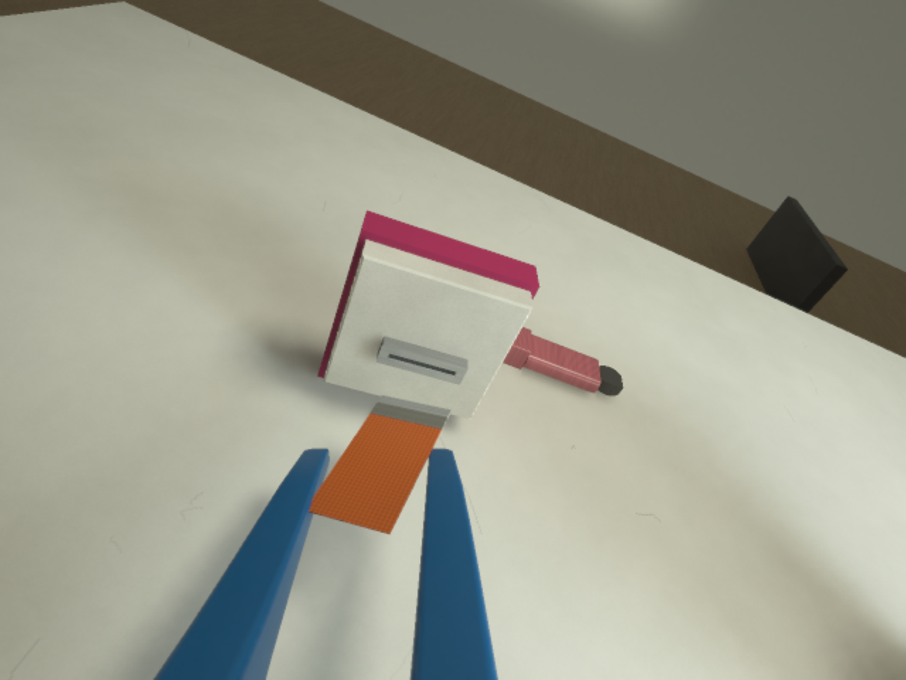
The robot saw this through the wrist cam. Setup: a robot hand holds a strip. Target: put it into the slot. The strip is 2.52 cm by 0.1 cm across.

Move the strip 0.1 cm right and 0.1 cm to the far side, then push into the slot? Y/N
No. Swing the strip's back end 18° right and 5° to the far side, pivoting on its tip. Turn it 20° clockwise, as seen from its back end. Then make that move, and guide it straight in.
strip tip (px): (416, 403)
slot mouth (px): (422, 365)
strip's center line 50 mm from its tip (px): (350, 514)
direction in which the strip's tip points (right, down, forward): [0.30, -0.51, 0.81]
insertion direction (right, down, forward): [0.00, -0.62, 0.78]
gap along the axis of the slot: 2.1 cm
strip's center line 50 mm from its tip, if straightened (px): (405, 534)
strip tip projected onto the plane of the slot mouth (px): (419, 362)
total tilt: 18°
